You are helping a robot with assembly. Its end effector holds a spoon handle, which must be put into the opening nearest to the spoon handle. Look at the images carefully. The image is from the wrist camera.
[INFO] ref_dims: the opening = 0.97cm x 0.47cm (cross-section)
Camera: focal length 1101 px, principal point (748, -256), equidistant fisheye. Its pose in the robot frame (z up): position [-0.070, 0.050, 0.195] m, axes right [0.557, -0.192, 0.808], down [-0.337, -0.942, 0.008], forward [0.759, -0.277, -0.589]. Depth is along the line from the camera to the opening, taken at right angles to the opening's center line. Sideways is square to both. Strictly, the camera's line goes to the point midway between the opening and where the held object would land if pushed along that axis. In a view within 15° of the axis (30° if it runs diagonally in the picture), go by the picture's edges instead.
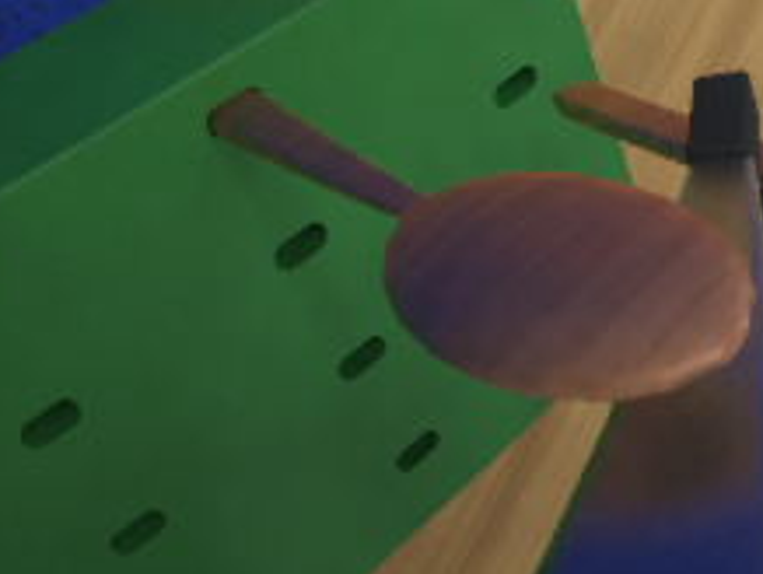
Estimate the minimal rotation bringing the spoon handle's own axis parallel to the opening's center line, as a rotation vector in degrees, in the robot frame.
[0, 5, 0]

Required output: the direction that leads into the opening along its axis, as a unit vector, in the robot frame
[0.00, 0.00, -1.00]

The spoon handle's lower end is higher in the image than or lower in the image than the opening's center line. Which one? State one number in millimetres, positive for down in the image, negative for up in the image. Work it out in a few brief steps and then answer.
Leading end at (564, 93), opening at (515, 86)
Gap along the axis ≈ 11.3 mm
Pushed straight in, it lands at (515, 78)
Its miss has a component of 8.2 px up in the image
Scale that way ≈ 6.04 px/mm
Offset = 8.2 / 6.04 = 1.4 mm
=> -1.4

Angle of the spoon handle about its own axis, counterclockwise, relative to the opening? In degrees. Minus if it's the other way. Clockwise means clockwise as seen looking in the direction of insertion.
-8

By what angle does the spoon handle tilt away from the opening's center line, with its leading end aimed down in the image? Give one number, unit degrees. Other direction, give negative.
-3

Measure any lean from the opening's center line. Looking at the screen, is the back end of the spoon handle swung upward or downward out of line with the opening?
downward

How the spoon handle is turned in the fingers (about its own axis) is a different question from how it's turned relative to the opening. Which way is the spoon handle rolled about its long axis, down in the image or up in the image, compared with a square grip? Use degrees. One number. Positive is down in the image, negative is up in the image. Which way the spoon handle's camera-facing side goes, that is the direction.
-8

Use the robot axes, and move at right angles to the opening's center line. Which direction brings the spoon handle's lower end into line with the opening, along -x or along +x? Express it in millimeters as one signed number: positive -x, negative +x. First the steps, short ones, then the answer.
Move down in the image ≈ 1.4 mm, along [-0.71, -0.70, 0.00]
Move farther from the camera ≈ 0.5 mm, along [0.70, -0.71, 0.00]
x: 1.4 × -0.71 + 0.5 × 0.7 = -0.6 mm
=> 0.6
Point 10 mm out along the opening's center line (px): (558, 100)
